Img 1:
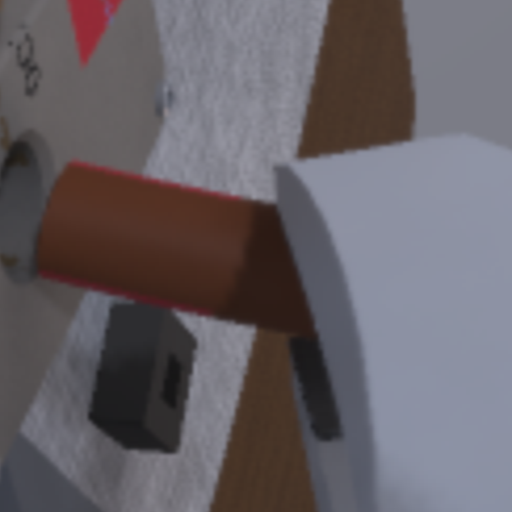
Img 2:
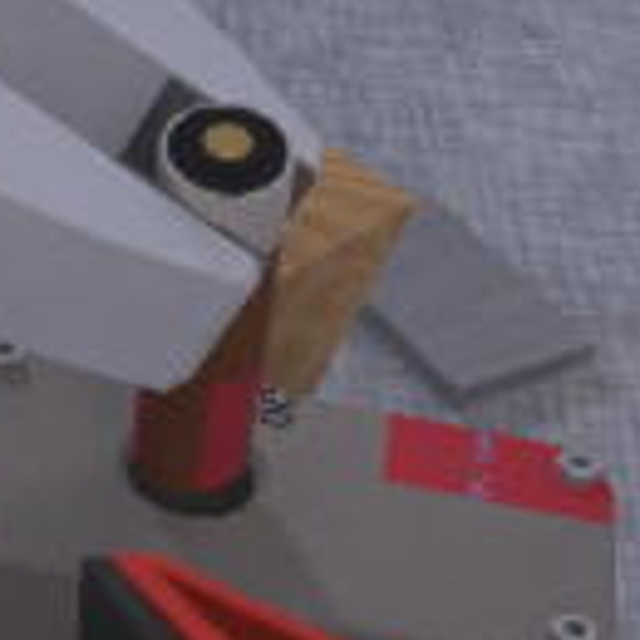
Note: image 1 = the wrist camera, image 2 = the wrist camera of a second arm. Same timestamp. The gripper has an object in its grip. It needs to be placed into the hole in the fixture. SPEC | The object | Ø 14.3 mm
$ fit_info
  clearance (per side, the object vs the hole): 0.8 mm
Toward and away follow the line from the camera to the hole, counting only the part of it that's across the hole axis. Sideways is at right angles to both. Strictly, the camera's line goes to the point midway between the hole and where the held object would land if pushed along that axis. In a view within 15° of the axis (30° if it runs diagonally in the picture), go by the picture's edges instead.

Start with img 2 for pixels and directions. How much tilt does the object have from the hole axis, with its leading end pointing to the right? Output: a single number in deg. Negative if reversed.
2
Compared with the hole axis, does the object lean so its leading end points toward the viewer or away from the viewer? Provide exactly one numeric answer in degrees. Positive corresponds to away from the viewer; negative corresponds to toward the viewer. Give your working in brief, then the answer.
If it were straight, the object would be seen about 51° from end-on
It's seen about 38° from end-on
Its rear end leans 51 - 38 = 13° toward the viewer, so its leading end points away from the viewer
So: 13
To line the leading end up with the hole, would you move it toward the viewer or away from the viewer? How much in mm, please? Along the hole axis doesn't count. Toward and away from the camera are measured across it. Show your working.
Img 2: leading end at [191, 445], hole at [193, 466]
Img 1: leading end at [56, 218], hole at [27, 208]
Let g be the gap along the axis, d the offset away from img 2's camera, and s the offset to the right in img 2
s ≈ -0.8 mm
In img 2 it looks 2.4 mm out along the axis: 0.77 g + 0.64 d = 2.4
In img 1 it looks 3.3 mm out along the axis: 0.92 g - 0.25 d + 0.28 s = 3.3
Solving: g = 3.7 mm, d = -0.6 mm
So: 0.6 mm away
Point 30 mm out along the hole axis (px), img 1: [288, 218]
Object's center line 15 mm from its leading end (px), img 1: [185, 248]
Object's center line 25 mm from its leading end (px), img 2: [208, 307]
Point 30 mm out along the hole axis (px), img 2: [229, 264]
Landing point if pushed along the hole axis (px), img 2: [186, 468]
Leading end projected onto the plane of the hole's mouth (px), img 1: [26, 216]
